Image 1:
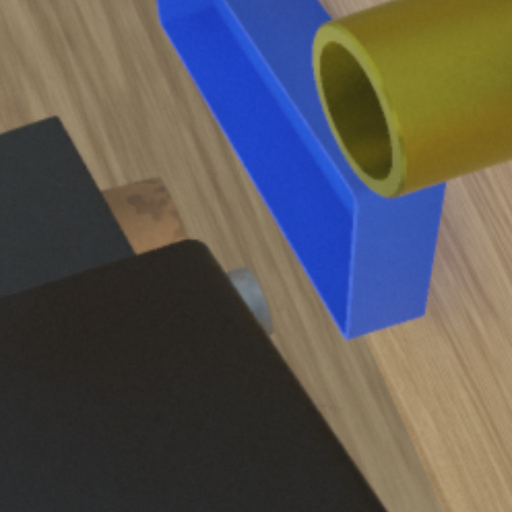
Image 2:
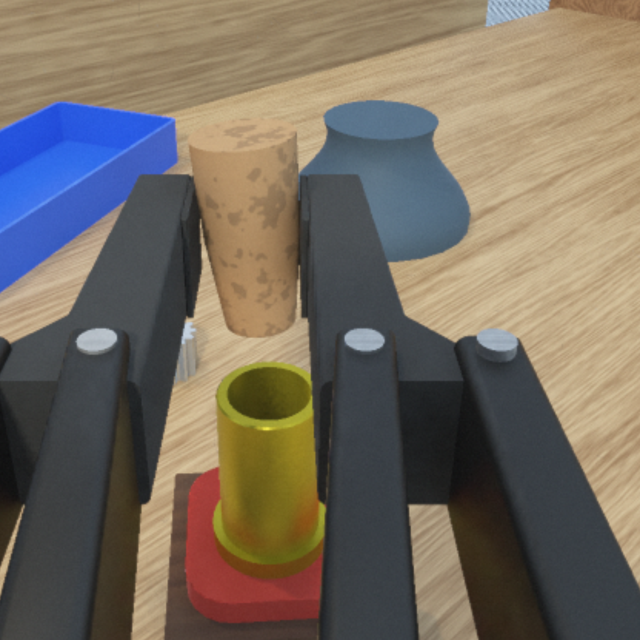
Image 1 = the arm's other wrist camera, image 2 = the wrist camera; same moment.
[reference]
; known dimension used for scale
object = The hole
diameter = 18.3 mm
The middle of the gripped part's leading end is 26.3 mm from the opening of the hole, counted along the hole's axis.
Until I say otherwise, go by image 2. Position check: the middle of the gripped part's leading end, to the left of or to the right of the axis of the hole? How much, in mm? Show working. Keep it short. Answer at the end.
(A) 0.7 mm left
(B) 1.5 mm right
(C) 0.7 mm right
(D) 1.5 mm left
Tip at [260, 319], hole at [269, 392]
Gap along the axis ≈ 26.3 mm
Pushed straight in, it lands at [262, 427]
Its miss has a component of 7.2 px to the left
Scale that way ≈ 4.76 px/mm
Offset = 7.2 / 4.76 = 1.5 mm
Final answer: D
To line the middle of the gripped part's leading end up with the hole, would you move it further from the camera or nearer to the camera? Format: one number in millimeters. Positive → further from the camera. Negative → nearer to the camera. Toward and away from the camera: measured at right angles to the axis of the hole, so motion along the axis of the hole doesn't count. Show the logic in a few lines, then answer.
Image 2: tip at [260, 319], hole at [269, 392]
Image 1: tip at [180, 229], hole at [354, 111]
Let g be the gap along the axis, d the offset away from image 2's camera, and s the offset to the right in image 2
s ≈ -1.5 mm
In image 2 it looks 13.6 mm out along the axis: 0.78 g + 0.62 d = 13.6
In image 1 it looks 6.7 mm across the axis (down is positive): -0.48 d - 0.87 s = 6.7
Solving: g = 26.4 mm, d = -11.2 mm
Final answer: 11.2
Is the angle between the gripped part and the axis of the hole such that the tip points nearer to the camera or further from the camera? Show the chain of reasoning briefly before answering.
Tip at [260, 319]
30 mm back along its center line: [245, 169]
If it were straight, that would be at [258, 172]
The difference has a component of 4.1 px further from the camera
At about 2.29 px/mm, that's 4.1 / 2.29 = 1.8 mm
Its rear end leans asin(1.8 / 30) = 3° that way, so its tip points nearer to the camera
Final answer: nearer
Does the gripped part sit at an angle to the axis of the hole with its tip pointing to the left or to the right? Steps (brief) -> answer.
Tip at [260, 319]
30 mm back along its center line: [245, 169]
If it were straight, that would be at [258, 172]
The difference has a component of 13.2 px to the left
At about 5.79 px/mm, that's 13.2 / 5.79 = 2.3 mm
Its rear end leans asin(2.3 / 30) = 4° that way, so its tip points to the right
Final answer: right
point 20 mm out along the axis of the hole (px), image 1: [198, 162]
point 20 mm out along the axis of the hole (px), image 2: [268, 314]
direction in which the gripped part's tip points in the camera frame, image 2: [0.08, 0.90, 0.42]
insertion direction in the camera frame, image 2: [0.00, 0.88, 0.47]
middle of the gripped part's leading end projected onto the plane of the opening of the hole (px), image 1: [401, 157]
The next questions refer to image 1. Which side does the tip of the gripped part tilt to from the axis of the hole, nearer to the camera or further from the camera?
nearer
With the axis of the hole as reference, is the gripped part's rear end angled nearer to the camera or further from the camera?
further
